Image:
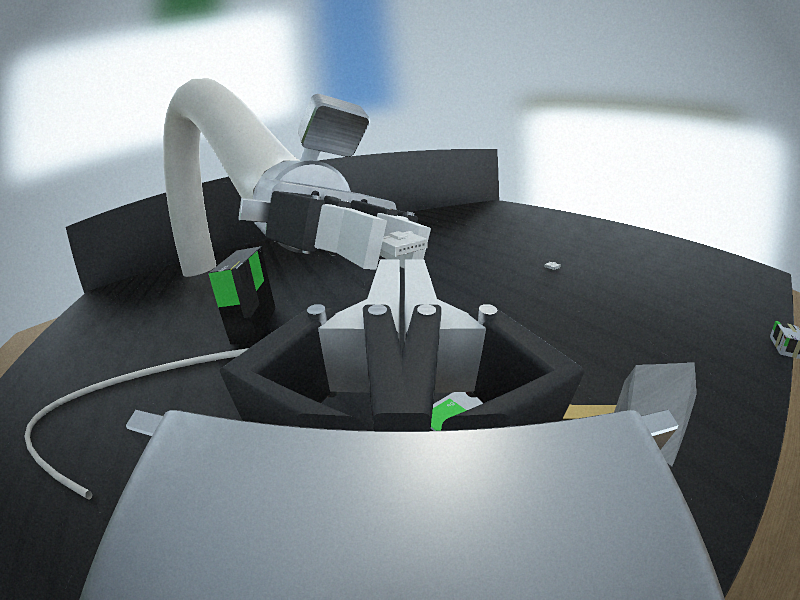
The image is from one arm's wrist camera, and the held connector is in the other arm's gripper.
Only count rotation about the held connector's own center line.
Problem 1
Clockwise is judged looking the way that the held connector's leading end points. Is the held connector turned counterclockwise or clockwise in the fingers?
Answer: Clockwise

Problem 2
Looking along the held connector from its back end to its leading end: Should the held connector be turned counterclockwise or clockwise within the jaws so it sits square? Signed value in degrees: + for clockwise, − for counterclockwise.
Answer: -18
